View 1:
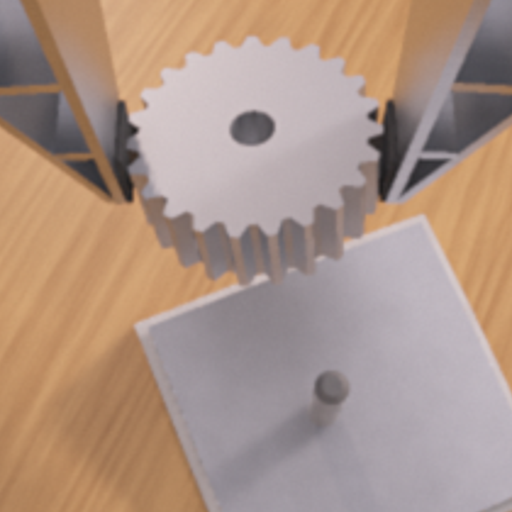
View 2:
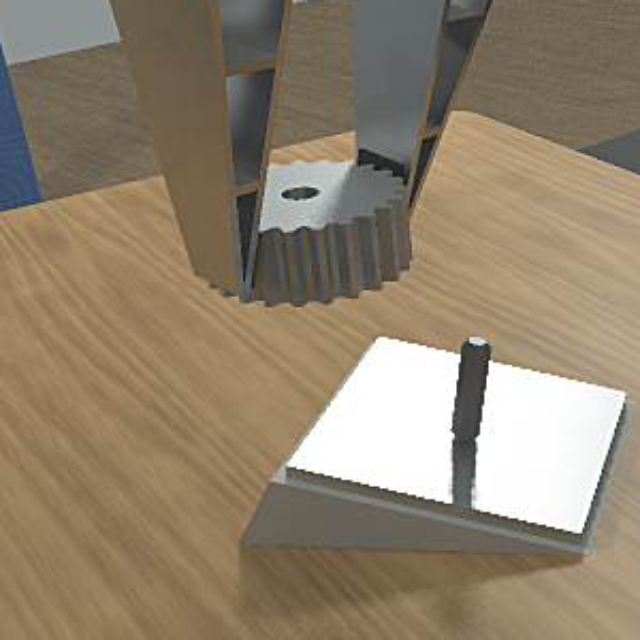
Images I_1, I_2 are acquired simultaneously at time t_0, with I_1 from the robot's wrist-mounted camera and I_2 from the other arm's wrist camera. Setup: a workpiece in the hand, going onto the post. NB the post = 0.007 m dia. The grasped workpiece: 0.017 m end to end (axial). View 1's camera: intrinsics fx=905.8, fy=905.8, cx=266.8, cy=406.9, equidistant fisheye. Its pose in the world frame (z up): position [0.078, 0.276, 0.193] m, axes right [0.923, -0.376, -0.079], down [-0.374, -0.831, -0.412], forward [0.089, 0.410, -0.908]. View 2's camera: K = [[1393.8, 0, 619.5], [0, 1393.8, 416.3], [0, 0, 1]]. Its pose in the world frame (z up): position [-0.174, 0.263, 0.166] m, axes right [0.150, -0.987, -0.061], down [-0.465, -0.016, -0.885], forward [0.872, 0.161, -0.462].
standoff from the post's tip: 8 mm
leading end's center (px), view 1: (260, 182)
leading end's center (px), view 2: (309, 265)
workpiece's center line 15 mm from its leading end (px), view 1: (253, 135)
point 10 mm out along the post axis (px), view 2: (482, 301)
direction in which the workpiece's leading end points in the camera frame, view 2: [0.01, 0.87, 0.49]

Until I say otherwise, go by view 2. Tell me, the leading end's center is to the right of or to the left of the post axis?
left

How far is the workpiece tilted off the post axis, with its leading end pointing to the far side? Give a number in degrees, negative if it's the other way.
-2

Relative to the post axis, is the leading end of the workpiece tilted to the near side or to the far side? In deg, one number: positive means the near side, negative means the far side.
2

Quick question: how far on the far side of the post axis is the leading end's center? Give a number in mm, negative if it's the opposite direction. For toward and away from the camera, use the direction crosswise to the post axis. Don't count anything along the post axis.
12

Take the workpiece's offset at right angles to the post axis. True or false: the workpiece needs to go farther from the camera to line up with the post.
False
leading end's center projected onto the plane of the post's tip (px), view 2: (307, 298)
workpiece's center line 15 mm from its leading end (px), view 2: (301, 202)
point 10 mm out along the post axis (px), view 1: (337, 372)
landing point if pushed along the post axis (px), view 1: (260, 200)
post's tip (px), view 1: (332, 385)
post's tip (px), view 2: (477, 341)
